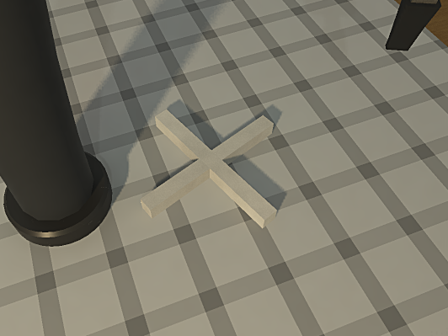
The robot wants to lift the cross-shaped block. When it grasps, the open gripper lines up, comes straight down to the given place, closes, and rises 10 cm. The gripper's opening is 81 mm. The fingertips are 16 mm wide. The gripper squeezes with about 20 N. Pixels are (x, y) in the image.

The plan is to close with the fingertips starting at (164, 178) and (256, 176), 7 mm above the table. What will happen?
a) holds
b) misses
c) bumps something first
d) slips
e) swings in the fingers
a
